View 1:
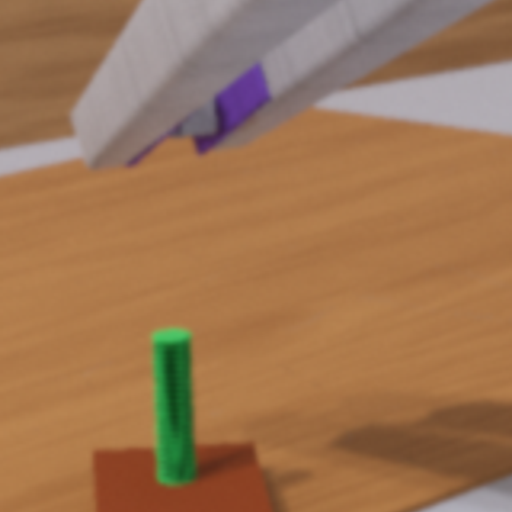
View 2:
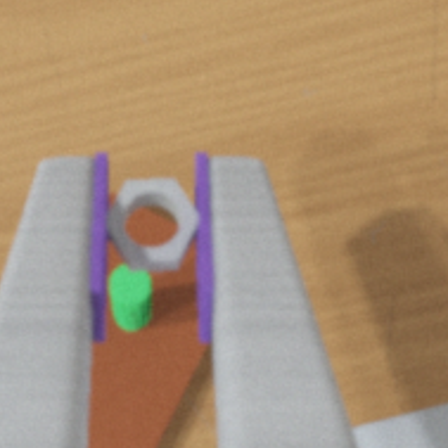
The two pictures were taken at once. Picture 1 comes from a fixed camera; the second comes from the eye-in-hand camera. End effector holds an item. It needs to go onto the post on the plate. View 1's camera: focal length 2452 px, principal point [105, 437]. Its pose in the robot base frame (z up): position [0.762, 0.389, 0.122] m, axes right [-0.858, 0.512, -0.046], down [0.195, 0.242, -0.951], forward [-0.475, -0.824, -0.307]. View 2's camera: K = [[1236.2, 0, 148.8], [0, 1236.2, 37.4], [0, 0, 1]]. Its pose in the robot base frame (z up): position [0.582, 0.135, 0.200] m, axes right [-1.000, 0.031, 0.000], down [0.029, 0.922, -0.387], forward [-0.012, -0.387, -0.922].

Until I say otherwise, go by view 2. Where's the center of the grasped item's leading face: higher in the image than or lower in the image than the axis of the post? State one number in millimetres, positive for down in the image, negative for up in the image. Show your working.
Leading end at [152, 231], post at [130, 283]
Gap along the axis ≈ 28.8 mm
Pushed straight on, it lands at [151, 281]
Its miss has a component of 2.2 px up in the image
Scale that way ≈ 7.15 px/mm
Offset = 2.2 / 7.15 = 0.3 mm
Answer: -0.3
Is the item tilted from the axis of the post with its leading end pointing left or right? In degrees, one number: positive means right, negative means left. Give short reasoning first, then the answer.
Leading end at [152, 231]
10 mm back along its center line: [152, 207]
If it were straight, that would be at [152, 209]
The difference has a component of 0.1 px left
At about 9.02 px/mm, that's 0.1 / 9.02 = 0.0 mm
Its back end leans asin(0.0 / 10) = 0° that way
Answer: 0
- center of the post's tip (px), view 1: [171, 334]
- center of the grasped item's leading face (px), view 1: [180, 131]
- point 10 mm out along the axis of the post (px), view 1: [168, 266]
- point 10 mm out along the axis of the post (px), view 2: [129, 268]
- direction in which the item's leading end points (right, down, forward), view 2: [0.00, 0.41, 0.91]
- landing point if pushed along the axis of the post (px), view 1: [187, 330]
